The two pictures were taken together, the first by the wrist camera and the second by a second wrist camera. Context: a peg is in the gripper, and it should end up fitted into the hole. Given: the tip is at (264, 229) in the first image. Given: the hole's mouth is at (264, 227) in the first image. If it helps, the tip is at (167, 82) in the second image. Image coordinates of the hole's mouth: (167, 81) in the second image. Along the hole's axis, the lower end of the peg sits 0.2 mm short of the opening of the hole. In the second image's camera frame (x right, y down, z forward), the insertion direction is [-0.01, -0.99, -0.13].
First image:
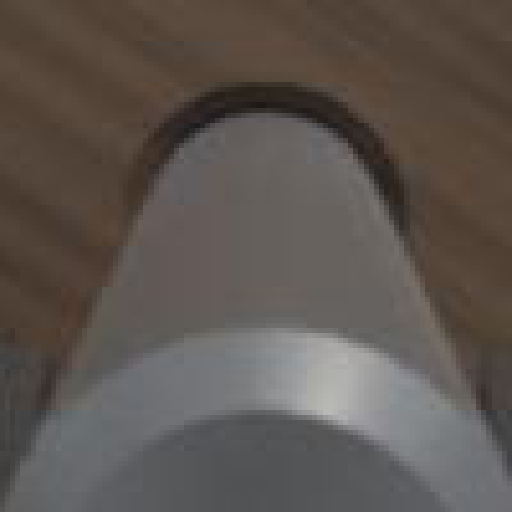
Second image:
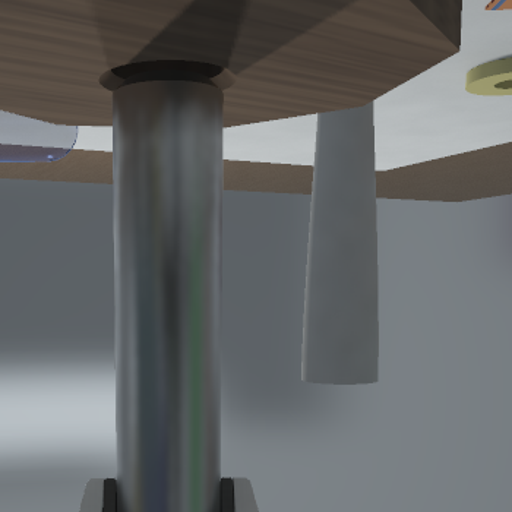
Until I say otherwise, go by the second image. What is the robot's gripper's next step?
It's lined up and straight, so guide it straight in.

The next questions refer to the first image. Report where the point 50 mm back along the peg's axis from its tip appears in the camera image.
(263, 390)

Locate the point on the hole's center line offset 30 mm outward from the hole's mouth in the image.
(260, 306)

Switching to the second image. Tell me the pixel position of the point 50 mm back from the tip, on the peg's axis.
(168, 420)

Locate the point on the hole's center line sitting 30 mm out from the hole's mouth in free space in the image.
(169, 288)

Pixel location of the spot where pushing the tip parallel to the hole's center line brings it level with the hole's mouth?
(167, 80)

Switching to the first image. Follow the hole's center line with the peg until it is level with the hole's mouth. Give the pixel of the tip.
(264, 229)

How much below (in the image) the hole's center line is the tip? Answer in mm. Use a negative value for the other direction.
0.1
